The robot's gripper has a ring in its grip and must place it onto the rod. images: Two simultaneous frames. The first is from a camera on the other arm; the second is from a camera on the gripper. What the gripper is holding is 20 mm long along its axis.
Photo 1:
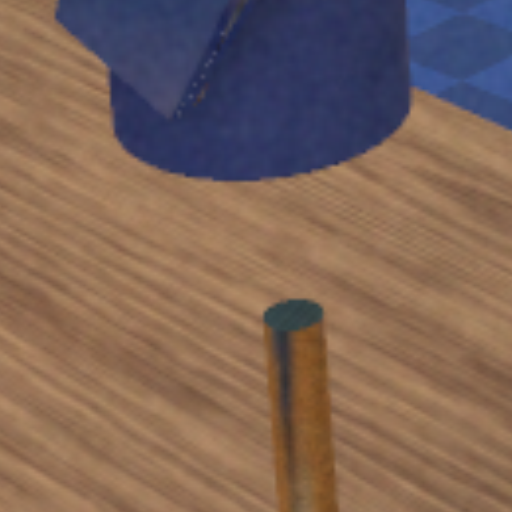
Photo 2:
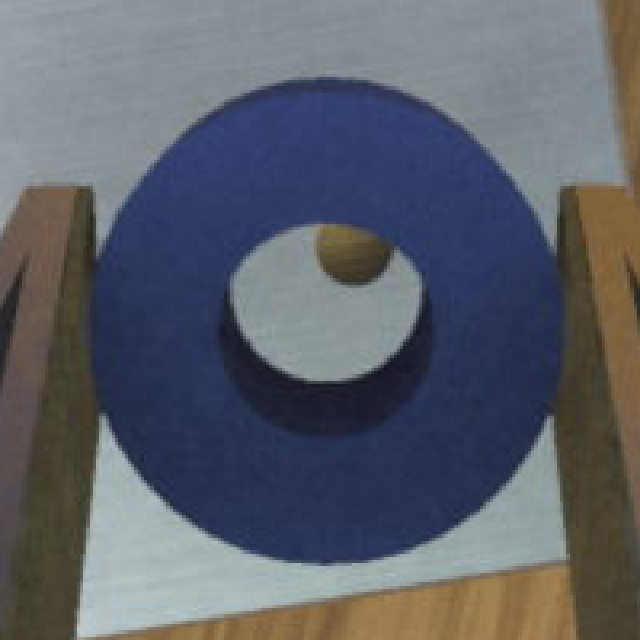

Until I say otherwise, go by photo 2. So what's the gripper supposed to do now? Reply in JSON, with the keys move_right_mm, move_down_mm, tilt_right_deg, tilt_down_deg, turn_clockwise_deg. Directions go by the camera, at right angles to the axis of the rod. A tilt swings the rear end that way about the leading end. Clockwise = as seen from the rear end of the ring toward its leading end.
{"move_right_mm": 2.2, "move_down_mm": 0.0, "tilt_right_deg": 0, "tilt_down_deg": 0, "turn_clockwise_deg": 0}
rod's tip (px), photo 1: (293, 314)
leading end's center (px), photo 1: (263, 111)
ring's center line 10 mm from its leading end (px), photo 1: (256, 17)
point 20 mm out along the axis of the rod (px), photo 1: (279, 132)
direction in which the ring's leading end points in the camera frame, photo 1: [0.03, 0.95, 0.30]
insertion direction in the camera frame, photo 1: [0.03, 0.95, 0.30]
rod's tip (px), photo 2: (354, 248)
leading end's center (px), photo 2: (326, 287)
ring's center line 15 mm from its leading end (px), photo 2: (326, 319)
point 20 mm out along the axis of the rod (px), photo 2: (357, 281)
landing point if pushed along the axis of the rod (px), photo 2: (326, 248)
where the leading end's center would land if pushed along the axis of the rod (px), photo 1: (279, 325)
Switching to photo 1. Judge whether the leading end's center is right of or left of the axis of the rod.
left
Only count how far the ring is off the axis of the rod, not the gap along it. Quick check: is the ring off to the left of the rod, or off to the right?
It's off to the left.
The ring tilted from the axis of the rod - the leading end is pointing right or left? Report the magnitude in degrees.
0°
